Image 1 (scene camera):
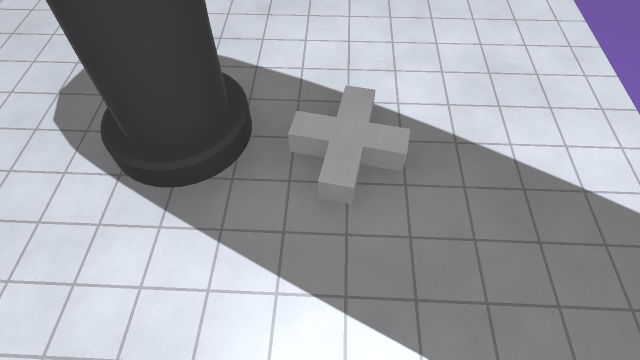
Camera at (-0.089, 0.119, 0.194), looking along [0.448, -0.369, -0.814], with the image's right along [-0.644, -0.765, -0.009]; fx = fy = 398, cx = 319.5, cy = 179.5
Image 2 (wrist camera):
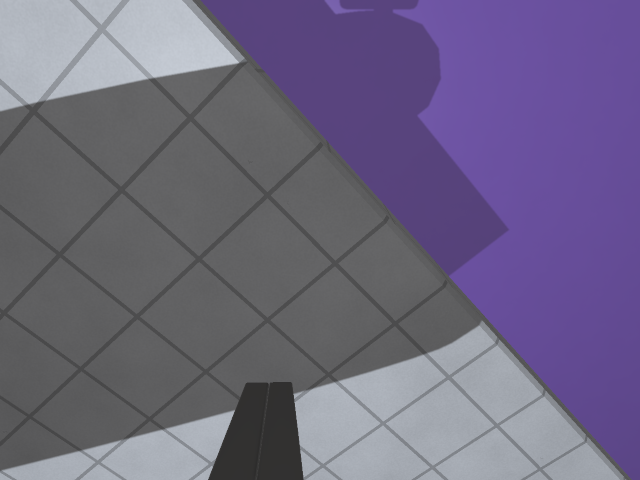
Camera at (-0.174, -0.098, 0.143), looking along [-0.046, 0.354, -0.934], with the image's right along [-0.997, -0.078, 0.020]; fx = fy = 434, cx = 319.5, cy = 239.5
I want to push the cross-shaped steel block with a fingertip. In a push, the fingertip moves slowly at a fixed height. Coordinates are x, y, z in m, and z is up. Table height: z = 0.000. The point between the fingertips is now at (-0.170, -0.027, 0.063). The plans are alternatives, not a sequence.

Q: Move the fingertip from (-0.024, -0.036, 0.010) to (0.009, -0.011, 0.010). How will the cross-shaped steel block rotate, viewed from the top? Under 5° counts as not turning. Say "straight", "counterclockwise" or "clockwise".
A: straight

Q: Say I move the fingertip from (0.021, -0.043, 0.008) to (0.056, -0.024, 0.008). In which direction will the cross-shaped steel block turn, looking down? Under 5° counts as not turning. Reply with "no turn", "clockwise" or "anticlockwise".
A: anticlockwise

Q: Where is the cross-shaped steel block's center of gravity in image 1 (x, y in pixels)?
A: (348, 140)

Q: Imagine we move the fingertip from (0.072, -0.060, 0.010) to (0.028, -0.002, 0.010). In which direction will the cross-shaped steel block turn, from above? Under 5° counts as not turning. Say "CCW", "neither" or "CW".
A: neither

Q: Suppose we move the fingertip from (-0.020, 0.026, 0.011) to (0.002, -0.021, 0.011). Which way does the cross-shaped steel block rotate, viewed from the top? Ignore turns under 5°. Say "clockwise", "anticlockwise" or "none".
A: anticlockwise

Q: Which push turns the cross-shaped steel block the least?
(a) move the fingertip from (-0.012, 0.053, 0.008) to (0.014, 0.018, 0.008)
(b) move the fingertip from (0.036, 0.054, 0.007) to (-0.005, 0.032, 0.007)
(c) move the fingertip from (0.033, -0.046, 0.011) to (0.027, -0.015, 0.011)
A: (a)

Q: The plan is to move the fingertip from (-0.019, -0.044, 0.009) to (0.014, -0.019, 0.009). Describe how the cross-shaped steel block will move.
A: It slides, and turns counterclockwise by about 10° (seen from above).

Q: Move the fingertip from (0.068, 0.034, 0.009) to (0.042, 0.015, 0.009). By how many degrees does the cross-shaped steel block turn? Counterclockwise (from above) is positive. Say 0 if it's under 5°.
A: 0

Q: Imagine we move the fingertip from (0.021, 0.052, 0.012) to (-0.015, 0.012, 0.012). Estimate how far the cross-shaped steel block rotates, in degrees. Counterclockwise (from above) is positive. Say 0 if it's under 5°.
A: 47

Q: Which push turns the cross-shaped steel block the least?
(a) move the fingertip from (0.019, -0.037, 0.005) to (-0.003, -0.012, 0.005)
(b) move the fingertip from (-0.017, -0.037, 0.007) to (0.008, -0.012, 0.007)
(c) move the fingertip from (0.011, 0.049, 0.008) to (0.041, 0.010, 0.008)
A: (b)
